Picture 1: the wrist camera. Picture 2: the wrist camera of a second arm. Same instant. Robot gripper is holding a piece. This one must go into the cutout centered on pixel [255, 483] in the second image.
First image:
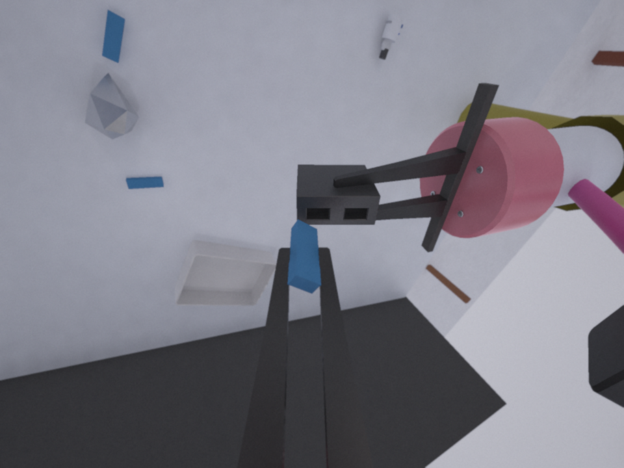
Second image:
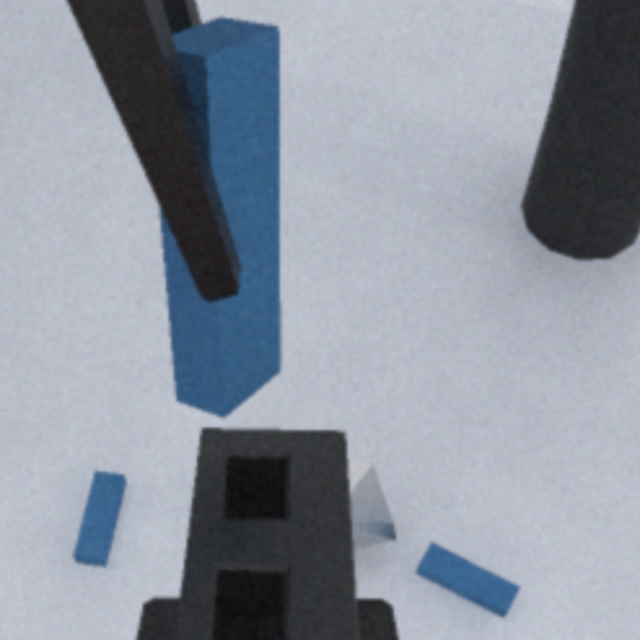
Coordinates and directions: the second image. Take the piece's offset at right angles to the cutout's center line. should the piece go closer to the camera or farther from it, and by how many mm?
closer to the camera, 8.7 mm
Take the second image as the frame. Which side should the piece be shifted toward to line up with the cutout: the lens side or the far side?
the lens side
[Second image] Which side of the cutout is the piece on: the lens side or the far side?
the far side
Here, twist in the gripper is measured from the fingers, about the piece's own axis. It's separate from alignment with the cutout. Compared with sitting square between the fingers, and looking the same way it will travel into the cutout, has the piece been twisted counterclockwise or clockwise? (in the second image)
clockwise
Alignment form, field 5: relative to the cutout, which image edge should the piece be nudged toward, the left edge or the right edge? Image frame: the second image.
Right edge
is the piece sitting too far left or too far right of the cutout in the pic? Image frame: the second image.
too far left
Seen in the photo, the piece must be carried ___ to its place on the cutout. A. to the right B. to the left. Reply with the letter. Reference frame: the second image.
A
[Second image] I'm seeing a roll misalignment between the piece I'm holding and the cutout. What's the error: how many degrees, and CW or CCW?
31.9° CW
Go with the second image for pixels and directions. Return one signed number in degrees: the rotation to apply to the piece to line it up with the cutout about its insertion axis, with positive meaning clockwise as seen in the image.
-31.9
